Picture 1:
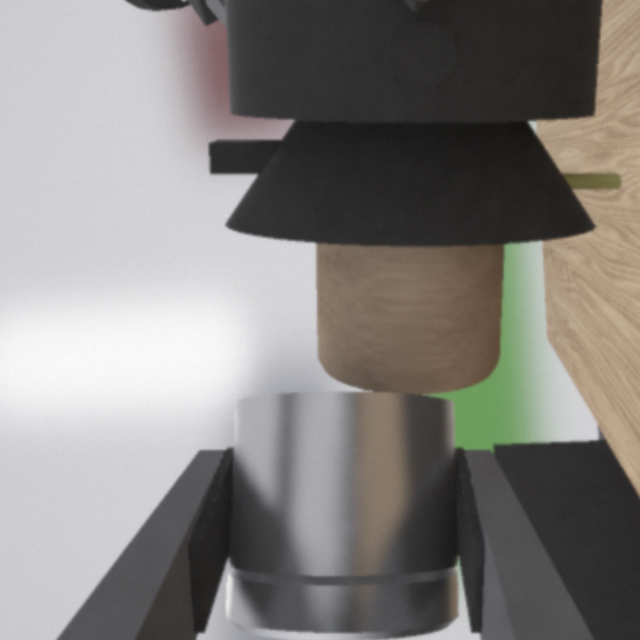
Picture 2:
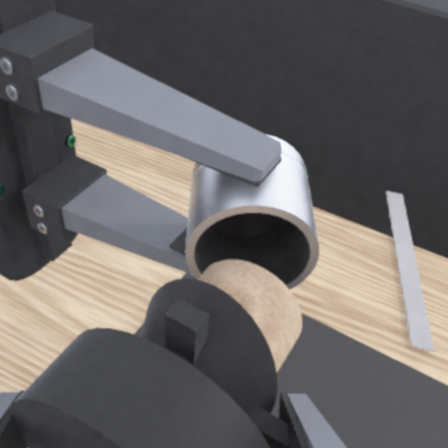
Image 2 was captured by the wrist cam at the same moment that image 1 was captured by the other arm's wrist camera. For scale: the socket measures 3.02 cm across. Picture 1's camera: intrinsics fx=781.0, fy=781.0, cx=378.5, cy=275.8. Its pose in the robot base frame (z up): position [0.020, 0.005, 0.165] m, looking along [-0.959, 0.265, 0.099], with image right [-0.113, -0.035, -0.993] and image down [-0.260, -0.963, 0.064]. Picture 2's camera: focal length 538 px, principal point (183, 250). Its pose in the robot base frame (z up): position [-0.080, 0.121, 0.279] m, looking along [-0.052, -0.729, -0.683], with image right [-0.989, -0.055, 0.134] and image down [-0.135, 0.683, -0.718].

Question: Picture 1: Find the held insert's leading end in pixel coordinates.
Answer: (408, 361)

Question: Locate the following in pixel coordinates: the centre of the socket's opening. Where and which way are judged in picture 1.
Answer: (345, 404)

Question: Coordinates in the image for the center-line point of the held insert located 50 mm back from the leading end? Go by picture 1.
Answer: (412, 45)

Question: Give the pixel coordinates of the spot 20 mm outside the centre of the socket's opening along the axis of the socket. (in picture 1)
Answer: (347, 284)

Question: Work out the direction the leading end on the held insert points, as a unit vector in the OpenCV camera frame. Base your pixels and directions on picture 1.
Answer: [0.00, 0.97, 0.25]

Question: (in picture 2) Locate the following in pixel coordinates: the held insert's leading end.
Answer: (251, 302)

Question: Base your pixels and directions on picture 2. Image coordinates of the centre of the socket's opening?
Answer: (251, 256)

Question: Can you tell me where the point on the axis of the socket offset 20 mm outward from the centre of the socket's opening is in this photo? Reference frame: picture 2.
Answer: (254, 316)

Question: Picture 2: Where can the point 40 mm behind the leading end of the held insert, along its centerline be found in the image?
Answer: (167, 419)

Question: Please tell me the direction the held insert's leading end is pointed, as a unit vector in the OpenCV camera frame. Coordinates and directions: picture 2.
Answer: [0.54, -0.59, 0.60]

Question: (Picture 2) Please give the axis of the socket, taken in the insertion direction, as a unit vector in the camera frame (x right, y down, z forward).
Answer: [0.06, -0.71, 0.70]

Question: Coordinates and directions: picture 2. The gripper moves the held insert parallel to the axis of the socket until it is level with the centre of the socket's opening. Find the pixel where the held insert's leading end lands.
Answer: (251, 281)

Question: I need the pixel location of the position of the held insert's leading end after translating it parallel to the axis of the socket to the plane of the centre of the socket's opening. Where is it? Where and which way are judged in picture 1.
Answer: (408, 404)

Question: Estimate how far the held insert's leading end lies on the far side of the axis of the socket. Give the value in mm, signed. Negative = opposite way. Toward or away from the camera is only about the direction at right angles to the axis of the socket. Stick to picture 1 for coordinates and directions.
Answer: 1.0

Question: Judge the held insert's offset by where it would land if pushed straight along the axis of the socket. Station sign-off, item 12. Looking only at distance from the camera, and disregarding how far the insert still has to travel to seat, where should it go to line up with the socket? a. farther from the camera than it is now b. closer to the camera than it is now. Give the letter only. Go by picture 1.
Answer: b

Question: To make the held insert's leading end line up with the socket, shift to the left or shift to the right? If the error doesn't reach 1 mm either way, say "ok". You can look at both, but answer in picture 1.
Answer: Left

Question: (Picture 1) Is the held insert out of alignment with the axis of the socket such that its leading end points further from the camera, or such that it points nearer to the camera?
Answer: Further

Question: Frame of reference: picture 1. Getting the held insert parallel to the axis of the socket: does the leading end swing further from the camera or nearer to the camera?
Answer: Nearer
